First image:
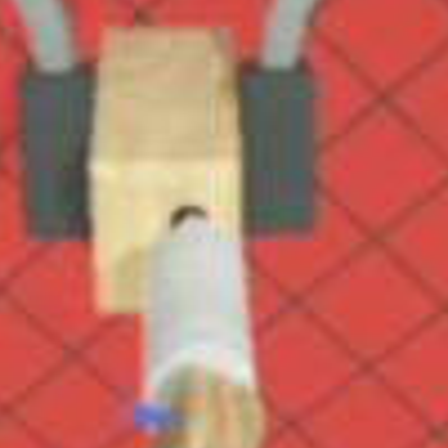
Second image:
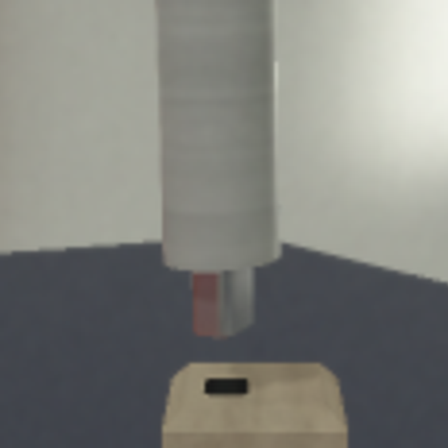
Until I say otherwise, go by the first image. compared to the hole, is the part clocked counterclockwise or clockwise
clockwise

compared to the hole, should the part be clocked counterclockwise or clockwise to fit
counterclockwise

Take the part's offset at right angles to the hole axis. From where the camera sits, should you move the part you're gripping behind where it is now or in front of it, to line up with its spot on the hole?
Behind

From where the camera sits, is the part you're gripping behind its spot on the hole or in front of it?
In front

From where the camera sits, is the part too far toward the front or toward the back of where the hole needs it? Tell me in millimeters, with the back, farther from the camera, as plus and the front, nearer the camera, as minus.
-3 mm
